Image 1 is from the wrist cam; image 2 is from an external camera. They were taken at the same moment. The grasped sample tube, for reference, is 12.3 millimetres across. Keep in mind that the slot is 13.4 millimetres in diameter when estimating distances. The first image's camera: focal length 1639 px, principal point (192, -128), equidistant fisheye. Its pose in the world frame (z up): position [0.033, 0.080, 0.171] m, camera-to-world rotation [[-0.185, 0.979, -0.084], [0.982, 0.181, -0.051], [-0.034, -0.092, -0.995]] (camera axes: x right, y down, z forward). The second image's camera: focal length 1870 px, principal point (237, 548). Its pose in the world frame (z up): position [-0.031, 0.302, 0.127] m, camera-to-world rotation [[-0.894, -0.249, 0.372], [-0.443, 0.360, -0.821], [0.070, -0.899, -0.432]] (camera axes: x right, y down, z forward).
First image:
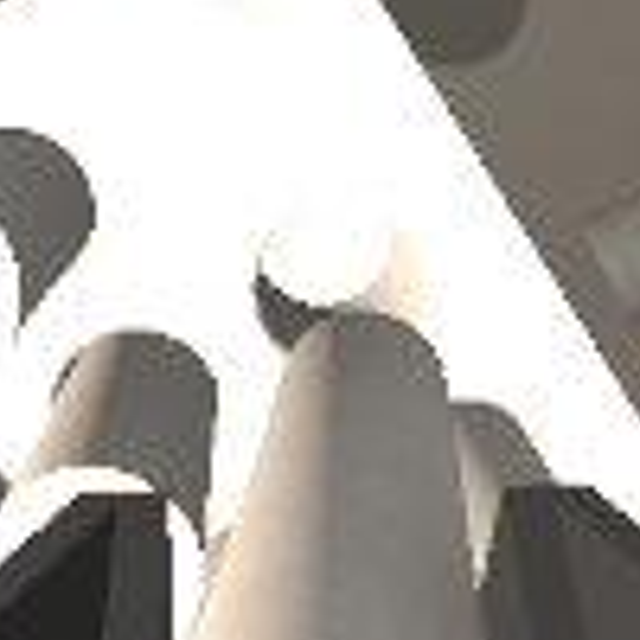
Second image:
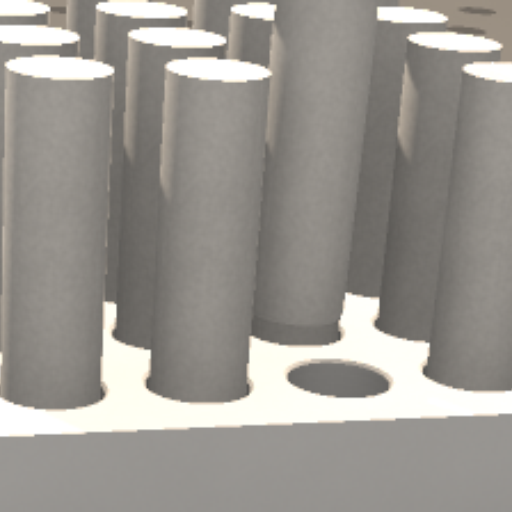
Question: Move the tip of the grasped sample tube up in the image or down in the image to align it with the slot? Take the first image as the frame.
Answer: Up
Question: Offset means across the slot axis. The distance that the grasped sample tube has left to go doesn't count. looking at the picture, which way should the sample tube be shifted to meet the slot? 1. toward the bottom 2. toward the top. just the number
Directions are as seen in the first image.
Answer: 2
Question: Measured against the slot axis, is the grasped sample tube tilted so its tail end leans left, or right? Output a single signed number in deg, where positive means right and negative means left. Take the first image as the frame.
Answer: -5
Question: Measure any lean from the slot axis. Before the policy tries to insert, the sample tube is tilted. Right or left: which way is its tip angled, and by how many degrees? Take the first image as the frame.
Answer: Right, 5 degrees
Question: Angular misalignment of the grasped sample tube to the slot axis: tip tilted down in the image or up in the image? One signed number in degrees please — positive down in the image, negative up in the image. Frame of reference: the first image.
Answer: 0
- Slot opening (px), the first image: (341, 289)
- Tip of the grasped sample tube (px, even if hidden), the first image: (363, 389)
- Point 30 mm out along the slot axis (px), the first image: (369, 368)
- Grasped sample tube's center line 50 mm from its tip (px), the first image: (343, 632)
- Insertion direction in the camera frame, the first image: [0.03, 0.09, 1.00]
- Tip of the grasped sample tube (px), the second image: (294, 314)
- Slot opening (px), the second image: (338, 377)
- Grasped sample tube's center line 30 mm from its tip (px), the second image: (319, 73)
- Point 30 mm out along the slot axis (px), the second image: (361, 146)
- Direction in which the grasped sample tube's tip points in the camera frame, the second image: [-0.09, 0.93, 0.36]
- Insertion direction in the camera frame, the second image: [-0.07, 0.90, 0.43]
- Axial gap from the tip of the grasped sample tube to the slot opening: 7.9 mm
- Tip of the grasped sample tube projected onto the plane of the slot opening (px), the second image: (288, 373)
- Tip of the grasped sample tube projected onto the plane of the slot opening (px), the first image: (356, 367)
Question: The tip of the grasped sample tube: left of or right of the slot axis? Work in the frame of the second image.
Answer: Left
